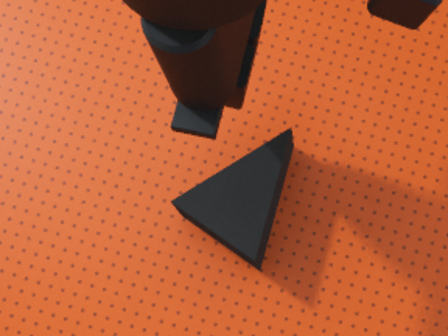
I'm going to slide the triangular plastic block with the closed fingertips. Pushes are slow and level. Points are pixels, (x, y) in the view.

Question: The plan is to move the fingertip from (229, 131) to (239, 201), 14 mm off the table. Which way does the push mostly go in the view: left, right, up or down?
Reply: down

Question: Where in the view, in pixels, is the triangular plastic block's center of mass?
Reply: (242, 203)

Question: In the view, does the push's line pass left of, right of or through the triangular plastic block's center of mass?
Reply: Through it

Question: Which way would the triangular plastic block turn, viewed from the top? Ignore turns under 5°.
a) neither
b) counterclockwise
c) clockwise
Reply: a
